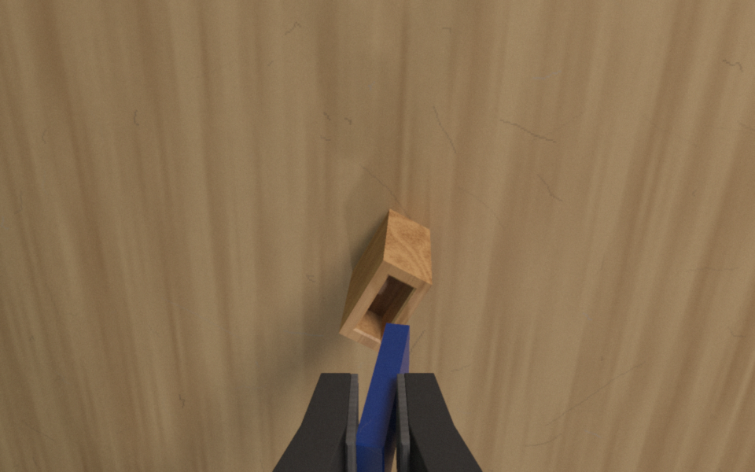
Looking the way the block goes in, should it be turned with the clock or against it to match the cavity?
With it
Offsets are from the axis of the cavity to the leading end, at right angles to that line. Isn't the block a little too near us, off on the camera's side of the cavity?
No
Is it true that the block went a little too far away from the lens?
Yes
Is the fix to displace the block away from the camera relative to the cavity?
No
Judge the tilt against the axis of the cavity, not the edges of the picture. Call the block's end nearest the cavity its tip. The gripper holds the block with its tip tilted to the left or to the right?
The tip is tilted to the right.
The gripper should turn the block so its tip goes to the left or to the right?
So the tip goes to the left.
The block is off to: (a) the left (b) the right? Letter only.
b
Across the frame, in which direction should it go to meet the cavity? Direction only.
left
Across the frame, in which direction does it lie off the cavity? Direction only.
right
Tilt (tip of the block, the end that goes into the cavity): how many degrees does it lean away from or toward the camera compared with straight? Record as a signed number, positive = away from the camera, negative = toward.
-5°
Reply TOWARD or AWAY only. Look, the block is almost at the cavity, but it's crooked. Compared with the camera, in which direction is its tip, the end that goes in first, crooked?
TOWARD
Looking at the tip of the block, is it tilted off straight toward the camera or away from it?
Toward
